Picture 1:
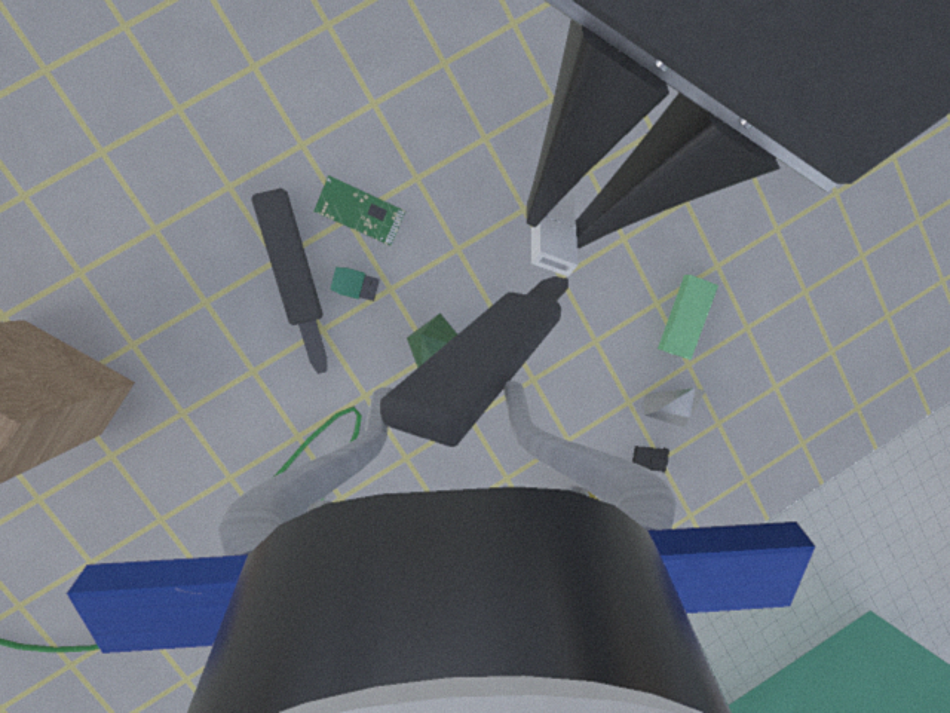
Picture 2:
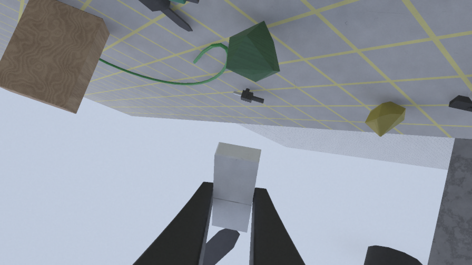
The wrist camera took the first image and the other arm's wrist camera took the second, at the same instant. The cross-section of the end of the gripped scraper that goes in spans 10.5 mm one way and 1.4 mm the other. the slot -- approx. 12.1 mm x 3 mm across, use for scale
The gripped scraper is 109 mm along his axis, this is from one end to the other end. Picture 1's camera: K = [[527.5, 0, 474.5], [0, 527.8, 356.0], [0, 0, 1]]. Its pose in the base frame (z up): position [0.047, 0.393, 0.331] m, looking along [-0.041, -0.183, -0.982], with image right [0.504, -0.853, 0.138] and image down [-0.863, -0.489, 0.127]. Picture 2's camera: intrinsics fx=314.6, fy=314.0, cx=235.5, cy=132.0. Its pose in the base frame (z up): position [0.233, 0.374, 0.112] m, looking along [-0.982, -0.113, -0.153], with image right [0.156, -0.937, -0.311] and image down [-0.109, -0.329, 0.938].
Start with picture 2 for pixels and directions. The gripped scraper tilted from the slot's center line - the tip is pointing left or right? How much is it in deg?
33° right
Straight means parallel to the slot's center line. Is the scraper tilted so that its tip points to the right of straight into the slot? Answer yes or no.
yes
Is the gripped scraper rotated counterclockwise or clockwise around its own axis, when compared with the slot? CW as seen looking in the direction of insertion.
Counterclockwise
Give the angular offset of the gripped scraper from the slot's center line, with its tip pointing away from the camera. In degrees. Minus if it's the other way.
15
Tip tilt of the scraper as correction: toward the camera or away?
As correction, the tip should be tilted 15° toward the camera.
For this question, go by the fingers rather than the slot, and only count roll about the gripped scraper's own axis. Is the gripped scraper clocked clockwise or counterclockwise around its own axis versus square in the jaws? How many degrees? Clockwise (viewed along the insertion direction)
4° clockwise
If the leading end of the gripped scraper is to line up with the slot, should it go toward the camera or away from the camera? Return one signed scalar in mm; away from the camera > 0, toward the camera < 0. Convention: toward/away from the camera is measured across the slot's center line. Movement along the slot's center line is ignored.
0
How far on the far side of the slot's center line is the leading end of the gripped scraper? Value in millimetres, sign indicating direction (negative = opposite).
0
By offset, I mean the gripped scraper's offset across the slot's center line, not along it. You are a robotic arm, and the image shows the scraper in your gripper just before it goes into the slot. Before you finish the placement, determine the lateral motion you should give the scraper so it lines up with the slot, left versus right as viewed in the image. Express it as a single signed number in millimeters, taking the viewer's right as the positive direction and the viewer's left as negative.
-3 mm
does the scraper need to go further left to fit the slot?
yes
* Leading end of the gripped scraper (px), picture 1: (561, 278)
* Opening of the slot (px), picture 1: (554, 264)
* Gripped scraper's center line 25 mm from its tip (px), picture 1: (540, 299)
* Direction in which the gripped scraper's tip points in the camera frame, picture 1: [0.42, -0.41, 0.81]
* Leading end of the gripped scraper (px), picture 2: (236, 230)
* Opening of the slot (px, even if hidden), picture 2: (230, 222)
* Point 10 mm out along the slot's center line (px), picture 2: (229, 234)
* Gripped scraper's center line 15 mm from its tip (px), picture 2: (217, 247)
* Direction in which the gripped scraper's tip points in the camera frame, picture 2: [0.62, -0.70, -0.37]
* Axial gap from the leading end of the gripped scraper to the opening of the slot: 6 mm
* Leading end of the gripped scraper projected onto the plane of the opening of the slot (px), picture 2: (236, 223)
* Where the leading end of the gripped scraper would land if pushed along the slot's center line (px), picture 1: (560, 266)
